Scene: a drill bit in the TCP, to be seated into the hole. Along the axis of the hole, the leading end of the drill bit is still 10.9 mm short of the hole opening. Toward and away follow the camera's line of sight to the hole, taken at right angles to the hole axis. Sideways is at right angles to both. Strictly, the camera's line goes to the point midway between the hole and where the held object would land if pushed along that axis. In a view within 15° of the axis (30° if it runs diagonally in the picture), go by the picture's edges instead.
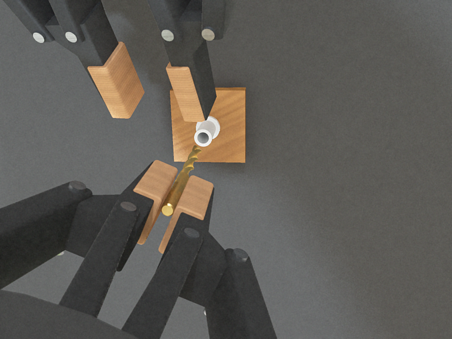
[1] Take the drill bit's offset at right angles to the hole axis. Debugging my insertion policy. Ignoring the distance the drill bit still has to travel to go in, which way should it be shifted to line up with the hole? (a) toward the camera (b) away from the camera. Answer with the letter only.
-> a
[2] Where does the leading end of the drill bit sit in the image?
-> [197, 148]
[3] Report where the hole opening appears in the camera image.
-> [203, 138]
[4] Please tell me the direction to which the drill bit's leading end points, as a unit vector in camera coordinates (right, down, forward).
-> [0.09, -0.35, 0.93]
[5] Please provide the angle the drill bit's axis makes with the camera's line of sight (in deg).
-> 20
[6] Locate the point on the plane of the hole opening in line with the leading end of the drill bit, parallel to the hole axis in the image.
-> [200, 142]
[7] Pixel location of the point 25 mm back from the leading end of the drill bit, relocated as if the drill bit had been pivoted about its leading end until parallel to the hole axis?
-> [189, 166]
